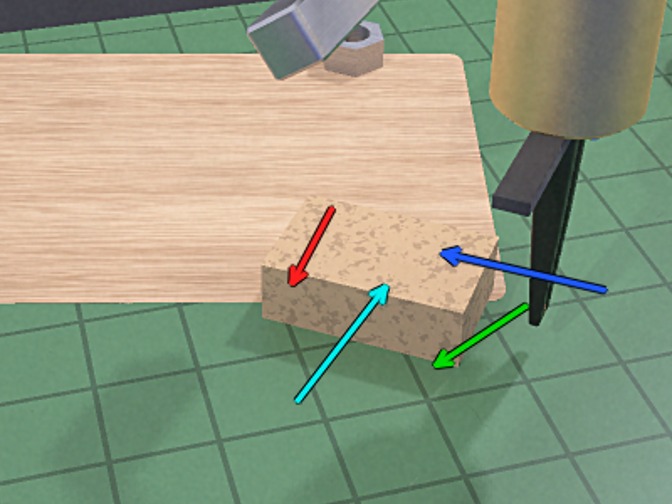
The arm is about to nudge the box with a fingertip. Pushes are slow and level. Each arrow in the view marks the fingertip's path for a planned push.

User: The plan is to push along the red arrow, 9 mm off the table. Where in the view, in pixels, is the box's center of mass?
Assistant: [380, 277]

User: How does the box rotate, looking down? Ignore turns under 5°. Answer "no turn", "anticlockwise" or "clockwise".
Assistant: anticlockwise
